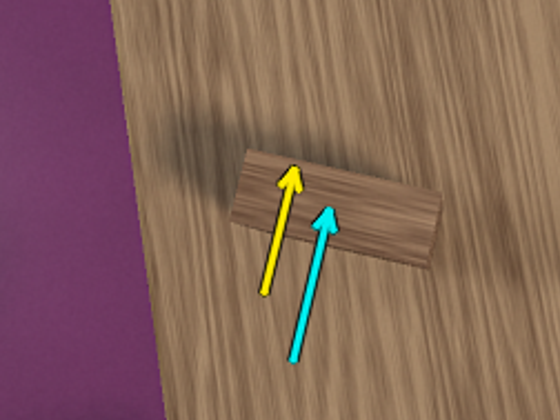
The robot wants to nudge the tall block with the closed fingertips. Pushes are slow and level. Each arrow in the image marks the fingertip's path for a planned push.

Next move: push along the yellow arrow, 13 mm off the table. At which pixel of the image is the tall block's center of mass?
(347, 215)

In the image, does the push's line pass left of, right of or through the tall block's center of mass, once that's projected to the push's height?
Left of it

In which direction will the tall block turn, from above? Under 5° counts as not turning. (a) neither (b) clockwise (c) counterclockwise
b
